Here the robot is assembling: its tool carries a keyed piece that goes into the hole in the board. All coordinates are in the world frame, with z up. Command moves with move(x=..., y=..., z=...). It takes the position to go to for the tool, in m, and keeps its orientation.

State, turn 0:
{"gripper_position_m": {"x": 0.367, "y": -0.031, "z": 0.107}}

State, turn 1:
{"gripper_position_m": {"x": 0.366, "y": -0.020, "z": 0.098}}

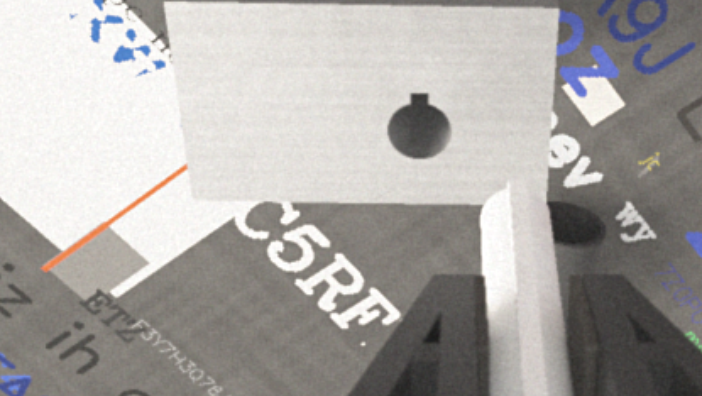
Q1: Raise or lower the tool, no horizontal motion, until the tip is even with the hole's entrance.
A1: move(x=0.366, y=-0.020, z=0.082)
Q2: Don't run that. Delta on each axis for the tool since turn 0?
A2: {"x": -0.001, "y": 0.011, "z": -0.009}
